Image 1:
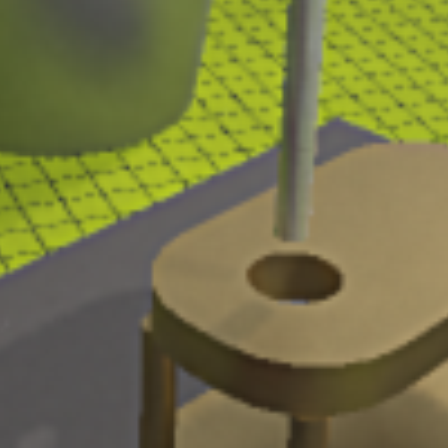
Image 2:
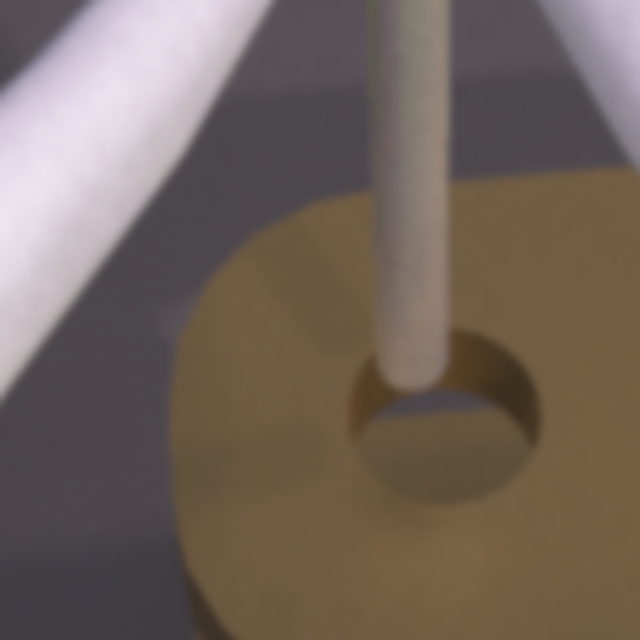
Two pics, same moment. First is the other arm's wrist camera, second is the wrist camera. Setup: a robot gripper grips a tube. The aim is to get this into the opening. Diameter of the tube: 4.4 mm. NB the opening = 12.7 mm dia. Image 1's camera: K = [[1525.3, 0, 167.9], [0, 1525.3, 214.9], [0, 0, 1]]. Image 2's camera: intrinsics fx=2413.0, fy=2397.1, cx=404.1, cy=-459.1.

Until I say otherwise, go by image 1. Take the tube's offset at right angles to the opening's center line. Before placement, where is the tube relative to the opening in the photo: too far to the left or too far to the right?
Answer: It's too far to the left.

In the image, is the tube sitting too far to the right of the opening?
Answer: No

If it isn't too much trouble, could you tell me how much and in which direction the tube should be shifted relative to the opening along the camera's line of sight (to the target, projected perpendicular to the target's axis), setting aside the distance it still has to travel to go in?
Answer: 2 mm away from the camera
